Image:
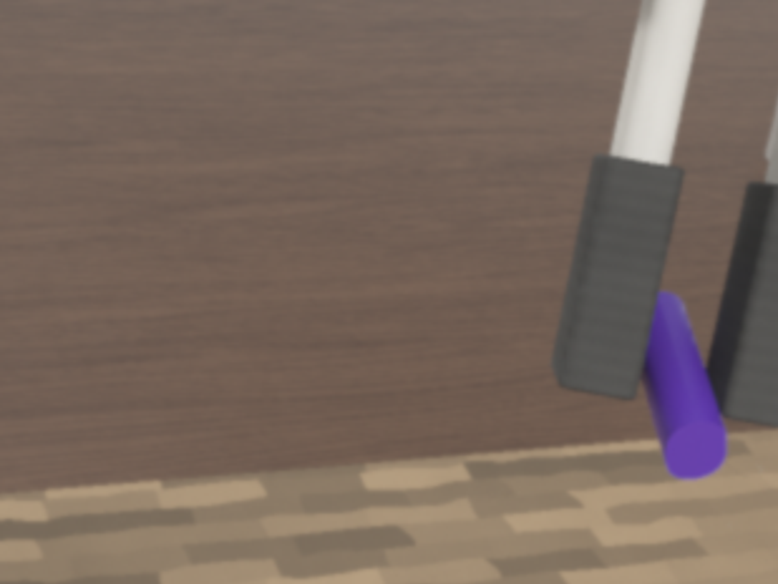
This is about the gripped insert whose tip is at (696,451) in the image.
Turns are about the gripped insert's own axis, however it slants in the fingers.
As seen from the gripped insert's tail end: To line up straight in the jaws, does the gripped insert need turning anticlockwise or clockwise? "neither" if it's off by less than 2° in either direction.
Anticlockwise
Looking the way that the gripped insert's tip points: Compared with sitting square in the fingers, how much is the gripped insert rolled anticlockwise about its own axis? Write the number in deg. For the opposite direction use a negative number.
-12
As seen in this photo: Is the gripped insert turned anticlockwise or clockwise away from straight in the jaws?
Anticlockwise
